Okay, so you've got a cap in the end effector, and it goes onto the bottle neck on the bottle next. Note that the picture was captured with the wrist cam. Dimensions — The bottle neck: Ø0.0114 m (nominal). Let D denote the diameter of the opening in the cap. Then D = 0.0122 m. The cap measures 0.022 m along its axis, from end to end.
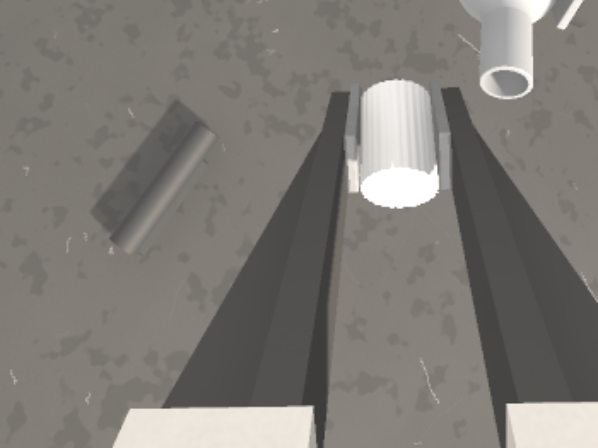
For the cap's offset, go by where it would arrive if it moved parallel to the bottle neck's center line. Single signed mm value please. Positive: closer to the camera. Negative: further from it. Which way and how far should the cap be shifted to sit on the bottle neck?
8.9
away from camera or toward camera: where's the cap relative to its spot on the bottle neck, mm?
away from camera, 8.9 mm
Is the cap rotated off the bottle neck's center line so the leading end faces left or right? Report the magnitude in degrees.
Left, 9.5 degrees
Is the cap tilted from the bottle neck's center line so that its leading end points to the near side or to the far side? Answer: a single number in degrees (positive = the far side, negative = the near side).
+1.4
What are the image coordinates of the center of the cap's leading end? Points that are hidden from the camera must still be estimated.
(395, 101)
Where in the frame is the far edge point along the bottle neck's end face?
(502, 99)
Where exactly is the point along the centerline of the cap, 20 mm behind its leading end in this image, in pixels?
(399, 181)
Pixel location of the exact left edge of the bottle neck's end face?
(479, 80)
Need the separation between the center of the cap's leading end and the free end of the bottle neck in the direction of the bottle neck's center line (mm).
1.4 mm
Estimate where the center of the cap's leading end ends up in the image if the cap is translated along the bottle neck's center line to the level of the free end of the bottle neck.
(396, 96)
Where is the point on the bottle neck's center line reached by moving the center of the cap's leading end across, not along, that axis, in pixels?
(505, 89)
